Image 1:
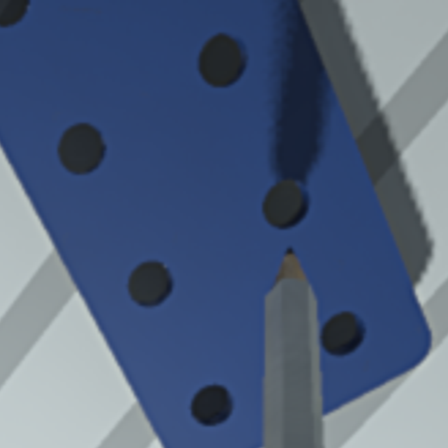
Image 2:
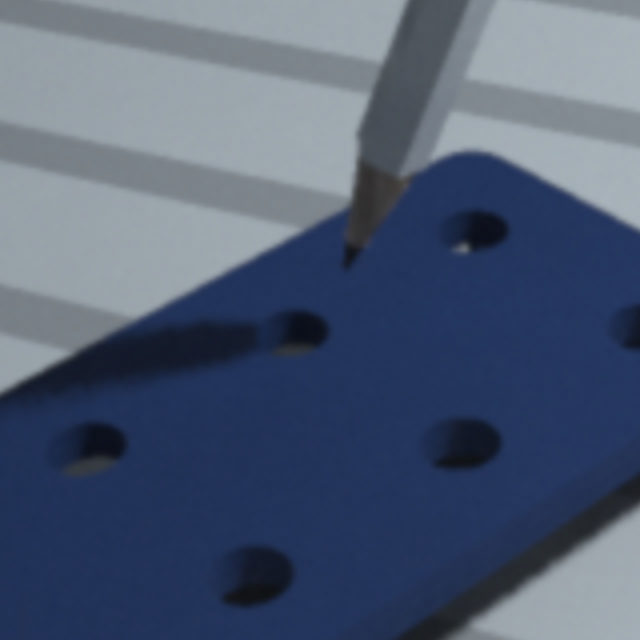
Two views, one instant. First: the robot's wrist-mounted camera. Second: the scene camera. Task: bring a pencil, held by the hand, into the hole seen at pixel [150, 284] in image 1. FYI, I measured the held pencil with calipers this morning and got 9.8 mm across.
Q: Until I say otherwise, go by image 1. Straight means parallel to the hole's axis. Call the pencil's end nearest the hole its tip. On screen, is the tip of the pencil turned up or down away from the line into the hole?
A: up

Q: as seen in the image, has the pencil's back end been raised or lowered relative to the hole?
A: it's been lowered.

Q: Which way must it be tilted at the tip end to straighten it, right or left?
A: left

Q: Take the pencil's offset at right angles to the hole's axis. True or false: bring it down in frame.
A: True

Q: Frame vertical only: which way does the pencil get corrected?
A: Toward the bottom

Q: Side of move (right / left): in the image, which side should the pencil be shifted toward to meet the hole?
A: Left

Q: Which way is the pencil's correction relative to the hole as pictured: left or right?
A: Left

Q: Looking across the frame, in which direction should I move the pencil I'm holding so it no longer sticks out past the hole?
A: To the left.
